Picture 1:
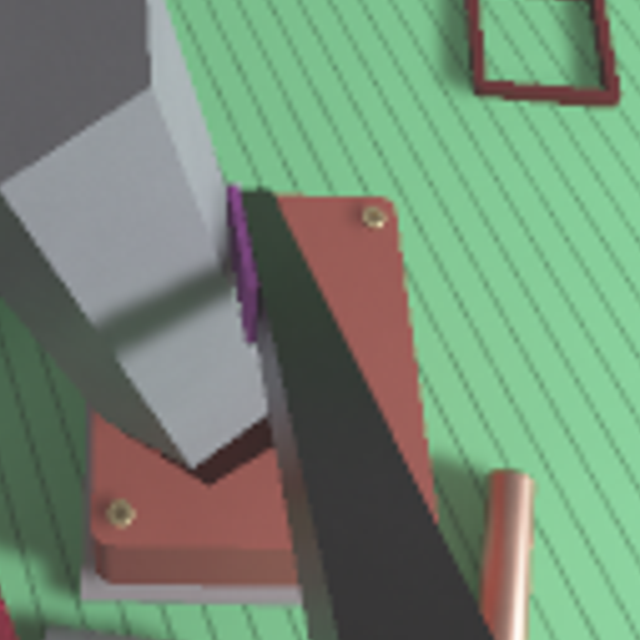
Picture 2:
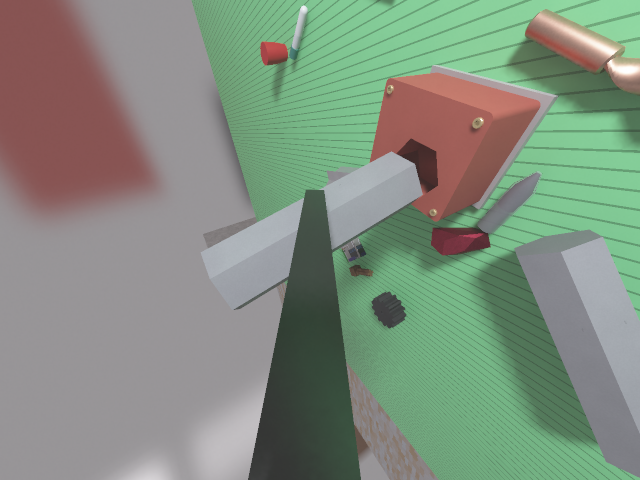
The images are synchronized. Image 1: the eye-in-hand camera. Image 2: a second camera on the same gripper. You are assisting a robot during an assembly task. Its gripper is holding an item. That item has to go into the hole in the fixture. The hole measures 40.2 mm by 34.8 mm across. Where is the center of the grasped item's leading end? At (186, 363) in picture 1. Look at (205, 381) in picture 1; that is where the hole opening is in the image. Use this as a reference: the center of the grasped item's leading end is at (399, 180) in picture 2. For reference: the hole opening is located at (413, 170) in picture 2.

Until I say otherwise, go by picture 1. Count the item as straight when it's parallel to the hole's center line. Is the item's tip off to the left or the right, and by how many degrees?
The right, 12°

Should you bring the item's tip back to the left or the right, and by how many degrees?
The left, 12°

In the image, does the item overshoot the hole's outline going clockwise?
No.

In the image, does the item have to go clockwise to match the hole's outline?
Yes.

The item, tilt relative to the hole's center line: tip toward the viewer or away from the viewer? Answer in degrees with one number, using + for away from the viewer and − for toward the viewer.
3

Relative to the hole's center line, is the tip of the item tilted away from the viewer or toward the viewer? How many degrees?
away, 3 deg

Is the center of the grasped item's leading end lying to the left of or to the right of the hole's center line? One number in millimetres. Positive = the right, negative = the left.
-4.4

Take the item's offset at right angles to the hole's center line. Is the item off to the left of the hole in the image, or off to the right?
It's off to the left.
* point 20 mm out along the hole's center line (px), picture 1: (211, 349)
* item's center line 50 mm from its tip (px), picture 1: (135, 271)
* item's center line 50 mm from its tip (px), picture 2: (337, 216)
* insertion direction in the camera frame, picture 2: [0.85, -0.36, 0.38]
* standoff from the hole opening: 10.7 mm
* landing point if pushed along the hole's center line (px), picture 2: (411, 176)
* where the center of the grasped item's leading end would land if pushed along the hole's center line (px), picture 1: (183, 380)

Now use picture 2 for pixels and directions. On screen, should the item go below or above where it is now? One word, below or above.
above
